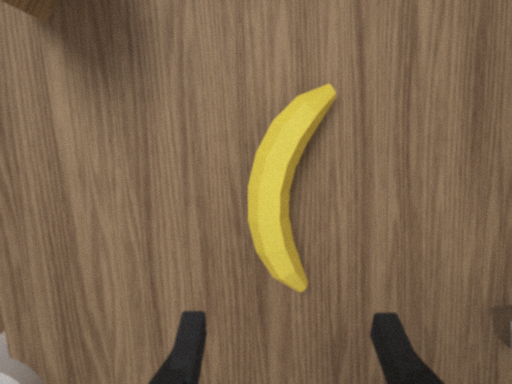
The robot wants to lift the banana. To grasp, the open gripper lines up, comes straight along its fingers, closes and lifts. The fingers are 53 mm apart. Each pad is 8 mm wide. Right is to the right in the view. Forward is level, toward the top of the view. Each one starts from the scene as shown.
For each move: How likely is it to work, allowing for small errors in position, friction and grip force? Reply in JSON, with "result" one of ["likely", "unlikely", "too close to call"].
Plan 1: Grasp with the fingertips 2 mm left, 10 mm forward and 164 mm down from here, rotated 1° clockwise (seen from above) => {"result": "likely"}
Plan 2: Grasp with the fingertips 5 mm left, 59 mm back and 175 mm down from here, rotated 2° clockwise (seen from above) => {"result": "unlikely"}
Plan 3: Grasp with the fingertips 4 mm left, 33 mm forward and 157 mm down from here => {"result": "too close to call"}
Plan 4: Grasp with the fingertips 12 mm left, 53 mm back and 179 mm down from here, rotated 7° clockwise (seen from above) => {"result": "unlikely"}
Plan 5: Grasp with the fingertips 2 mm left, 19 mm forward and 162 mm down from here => {"result": "likely"}
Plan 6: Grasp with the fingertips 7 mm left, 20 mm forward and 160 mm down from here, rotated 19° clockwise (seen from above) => {"result": "likely"}
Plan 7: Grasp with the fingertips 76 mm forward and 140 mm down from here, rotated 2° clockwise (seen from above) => {"result": "unlikely"}
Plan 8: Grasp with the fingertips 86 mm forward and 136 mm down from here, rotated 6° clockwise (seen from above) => {"result": "unlikely"}
